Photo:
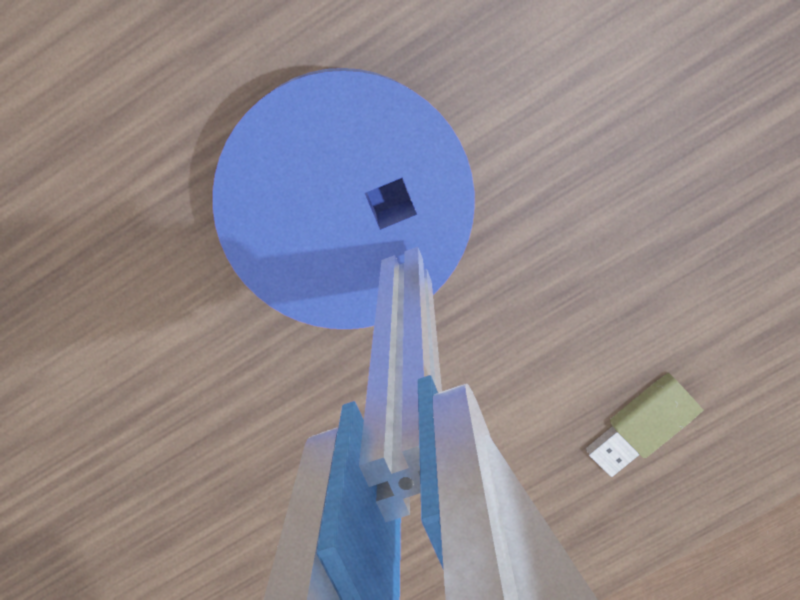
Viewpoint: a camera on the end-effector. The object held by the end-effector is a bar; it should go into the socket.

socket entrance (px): (391, 203)
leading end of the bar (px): (406, 270)
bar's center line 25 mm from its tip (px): (406, 304)
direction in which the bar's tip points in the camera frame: [0.02, -0.35, 0.94]
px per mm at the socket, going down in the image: 3.8
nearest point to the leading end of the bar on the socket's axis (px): (393, 210)
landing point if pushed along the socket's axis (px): (404, 262)

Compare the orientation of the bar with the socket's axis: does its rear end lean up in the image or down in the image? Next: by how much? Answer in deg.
1° down

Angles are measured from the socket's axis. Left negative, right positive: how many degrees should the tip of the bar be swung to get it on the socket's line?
-5°

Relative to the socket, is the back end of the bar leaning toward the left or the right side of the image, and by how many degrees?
Toward the left side, 5 degrees

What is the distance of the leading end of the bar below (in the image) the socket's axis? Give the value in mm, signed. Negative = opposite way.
15.9

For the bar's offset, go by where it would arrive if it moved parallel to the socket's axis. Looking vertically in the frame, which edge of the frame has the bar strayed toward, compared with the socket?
The bottom edge

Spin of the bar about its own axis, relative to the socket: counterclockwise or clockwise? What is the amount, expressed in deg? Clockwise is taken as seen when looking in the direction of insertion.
1° clockwise
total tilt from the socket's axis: 5°
